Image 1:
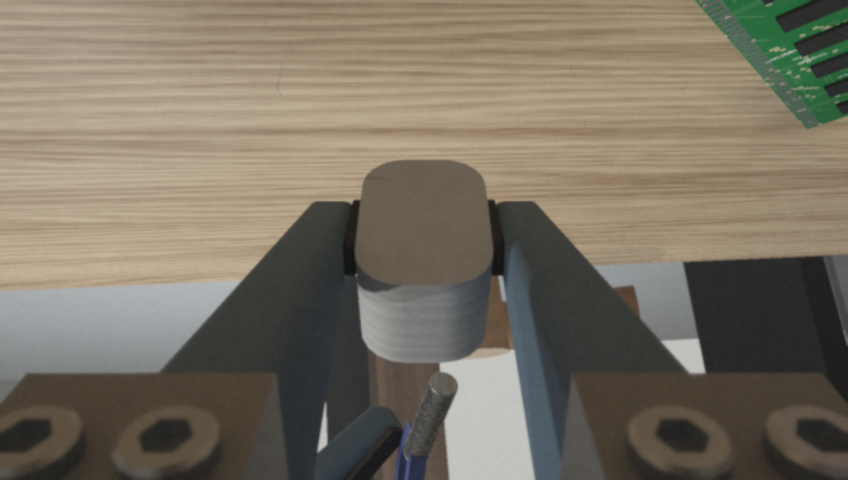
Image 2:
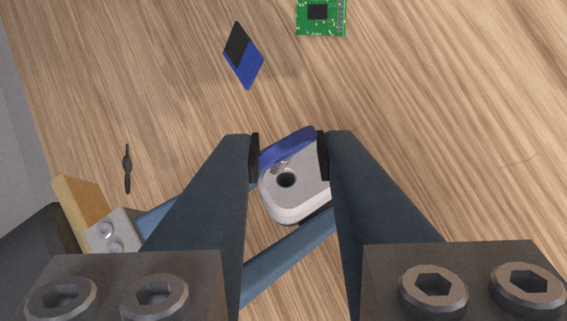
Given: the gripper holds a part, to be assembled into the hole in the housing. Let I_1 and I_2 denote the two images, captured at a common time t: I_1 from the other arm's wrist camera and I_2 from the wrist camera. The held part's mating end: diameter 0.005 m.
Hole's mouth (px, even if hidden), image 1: x=437, y=325
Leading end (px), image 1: x=444, y=383
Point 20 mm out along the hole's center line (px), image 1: x=436, y=402
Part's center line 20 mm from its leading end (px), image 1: x=418, y=447
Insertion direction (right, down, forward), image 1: [0.00, -0.76, -0.65]
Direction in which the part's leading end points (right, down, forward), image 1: [0.22, -0.73, -0.65]
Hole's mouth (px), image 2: x=285, y=177
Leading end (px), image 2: x=275, y=167
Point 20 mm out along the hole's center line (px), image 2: x=284, y=155
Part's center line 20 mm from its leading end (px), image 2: x=283, y=154
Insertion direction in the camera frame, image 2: [0.02, 0.35, 0.94]
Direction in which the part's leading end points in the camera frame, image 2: [-0.12, 0.18, 0.98]
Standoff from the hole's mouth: 11.2 mm
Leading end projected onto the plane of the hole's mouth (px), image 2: x=276, y=178
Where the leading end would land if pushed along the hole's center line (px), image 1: x=445, y=337
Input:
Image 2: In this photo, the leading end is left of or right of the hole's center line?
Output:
Left
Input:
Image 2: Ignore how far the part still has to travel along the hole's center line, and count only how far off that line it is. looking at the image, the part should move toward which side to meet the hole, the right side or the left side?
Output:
the right side
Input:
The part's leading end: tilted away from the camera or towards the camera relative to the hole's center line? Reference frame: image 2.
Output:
Away
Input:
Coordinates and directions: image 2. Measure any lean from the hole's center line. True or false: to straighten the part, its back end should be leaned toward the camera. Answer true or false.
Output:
false
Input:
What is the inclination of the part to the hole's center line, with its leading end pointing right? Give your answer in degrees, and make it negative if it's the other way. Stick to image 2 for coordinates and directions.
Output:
-7
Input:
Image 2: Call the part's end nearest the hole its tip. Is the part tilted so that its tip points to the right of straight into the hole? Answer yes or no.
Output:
no
